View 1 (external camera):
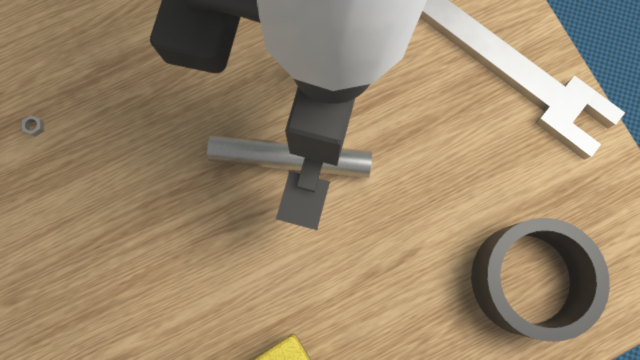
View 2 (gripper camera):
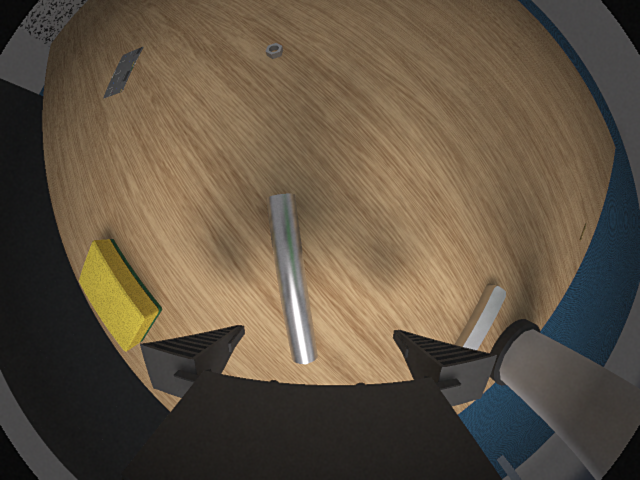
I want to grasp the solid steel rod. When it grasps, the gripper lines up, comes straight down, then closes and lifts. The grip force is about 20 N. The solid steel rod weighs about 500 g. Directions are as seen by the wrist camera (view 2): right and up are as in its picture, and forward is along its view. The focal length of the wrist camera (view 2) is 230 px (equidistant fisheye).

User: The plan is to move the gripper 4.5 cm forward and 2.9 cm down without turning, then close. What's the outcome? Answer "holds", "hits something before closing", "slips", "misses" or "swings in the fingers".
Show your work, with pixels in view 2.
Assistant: Open fingertips: (261, 340) and (376, 343)
Their height above the table: 0.5 cm
Way in: clear.
The fingers overlap it by 1.9 cm from their tips.
Width at the pads: 2.5 cm
Once gripped, the pads press on it about 15° from head-on.
Weight: about 500 g
Center of mass: (292, 283), 6.0 cm horizontally from the middle of where it's gripped
That's more twist than the pads can resist.
Answer: swings in the fingers

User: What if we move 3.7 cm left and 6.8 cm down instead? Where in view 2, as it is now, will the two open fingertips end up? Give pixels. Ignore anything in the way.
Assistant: (213, 394) and (339, 408)

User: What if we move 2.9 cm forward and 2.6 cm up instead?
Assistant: (253, 286) and (384, 290)

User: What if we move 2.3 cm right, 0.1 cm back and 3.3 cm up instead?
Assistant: (273, 287) and (425, 289)

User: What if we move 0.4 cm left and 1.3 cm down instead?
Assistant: (240, 345) and (385, 350)

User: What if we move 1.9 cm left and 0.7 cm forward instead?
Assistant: (225, 324) and (366, 332)

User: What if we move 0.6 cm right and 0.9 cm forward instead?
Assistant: (255, 325) and (396, 328)

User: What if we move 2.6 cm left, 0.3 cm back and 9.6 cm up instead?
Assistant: (207, 196) and (360, 197)
